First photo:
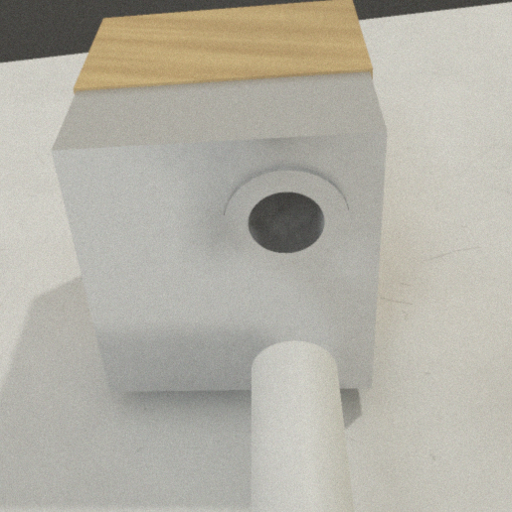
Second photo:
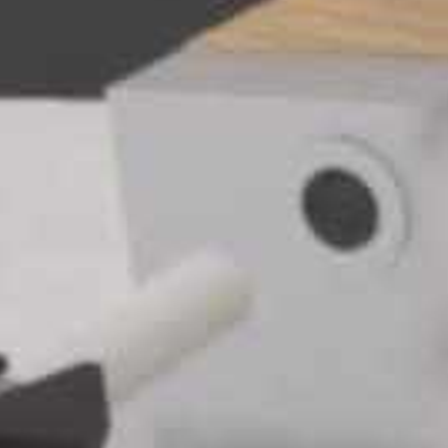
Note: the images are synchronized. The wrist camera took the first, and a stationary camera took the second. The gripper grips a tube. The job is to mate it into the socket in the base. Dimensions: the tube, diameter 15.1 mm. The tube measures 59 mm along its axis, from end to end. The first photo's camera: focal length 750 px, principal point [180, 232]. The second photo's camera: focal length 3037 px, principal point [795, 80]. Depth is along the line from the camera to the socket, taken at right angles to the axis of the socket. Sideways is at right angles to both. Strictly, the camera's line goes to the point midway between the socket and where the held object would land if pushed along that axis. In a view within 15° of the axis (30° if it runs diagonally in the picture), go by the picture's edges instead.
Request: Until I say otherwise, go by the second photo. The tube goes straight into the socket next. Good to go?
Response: Yes. It's lined up and straight, so guide it straight in.
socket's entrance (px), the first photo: [286, 223]
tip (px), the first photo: [294, 371]
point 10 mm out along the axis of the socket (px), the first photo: [287, 250]
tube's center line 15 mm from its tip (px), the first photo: [298, 440]
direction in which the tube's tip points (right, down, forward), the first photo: [0.08, -0.60, 0.80]
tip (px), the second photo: [214, 291]
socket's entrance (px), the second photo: [340, 209]
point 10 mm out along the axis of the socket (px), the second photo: [313, 226]
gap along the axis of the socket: 44.9 mm
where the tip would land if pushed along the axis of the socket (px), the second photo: [339, 209]
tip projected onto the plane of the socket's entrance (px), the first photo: [285, 223]
